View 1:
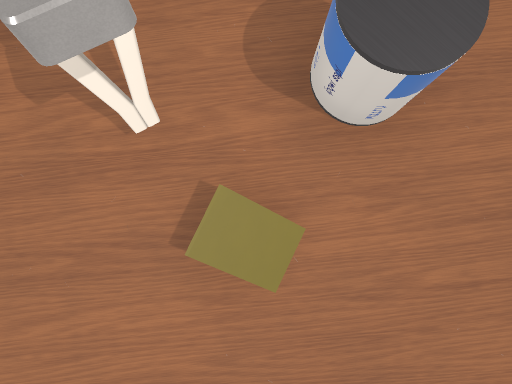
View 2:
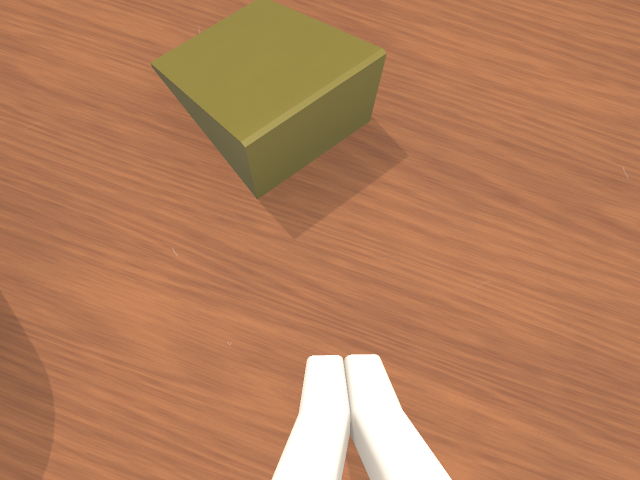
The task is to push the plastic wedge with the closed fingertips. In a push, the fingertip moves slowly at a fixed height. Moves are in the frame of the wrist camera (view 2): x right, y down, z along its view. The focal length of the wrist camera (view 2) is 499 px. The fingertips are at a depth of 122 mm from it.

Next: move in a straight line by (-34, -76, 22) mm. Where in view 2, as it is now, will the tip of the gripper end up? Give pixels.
(221, 85)

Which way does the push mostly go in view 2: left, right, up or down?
up

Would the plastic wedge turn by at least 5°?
Yes
